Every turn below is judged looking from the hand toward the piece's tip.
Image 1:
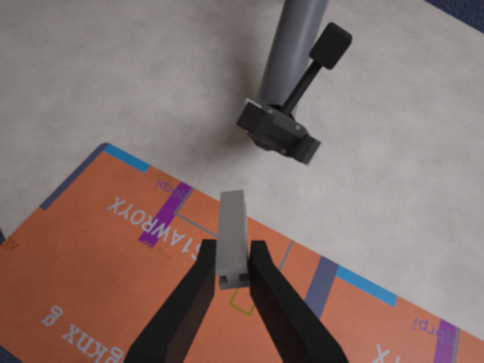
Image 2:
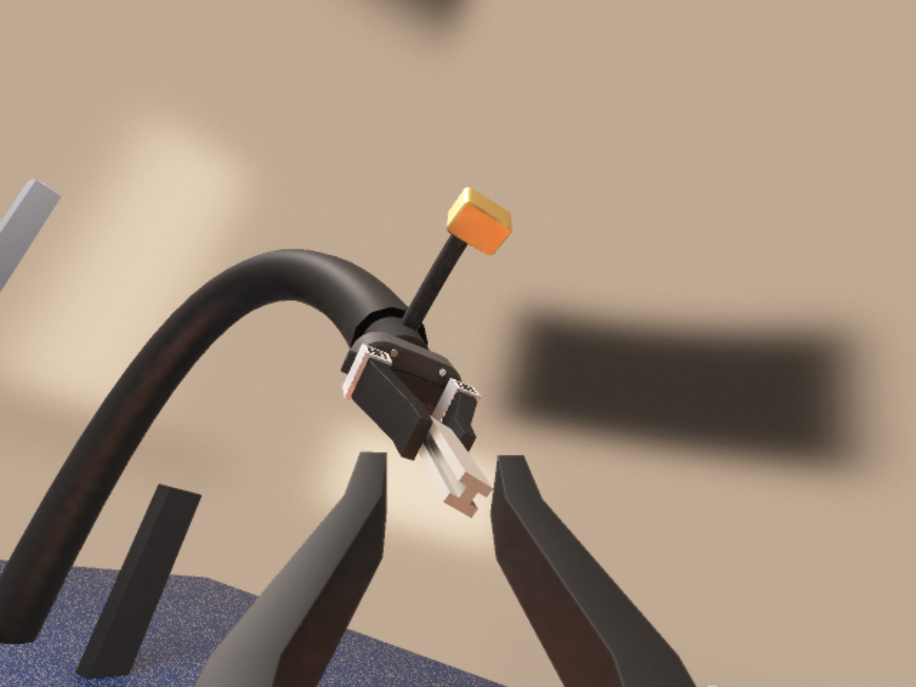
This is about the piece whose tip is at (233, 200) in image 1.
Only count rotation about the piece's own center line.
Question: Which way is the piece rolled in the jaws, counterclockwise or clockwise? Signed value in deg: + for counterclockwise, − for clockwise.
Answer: 12
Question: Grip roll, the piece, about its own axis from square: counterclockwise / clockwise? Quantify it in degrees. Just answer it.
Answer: 12 degrees counterclockwise
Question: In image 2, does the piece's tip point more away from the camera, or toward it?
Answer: Toward
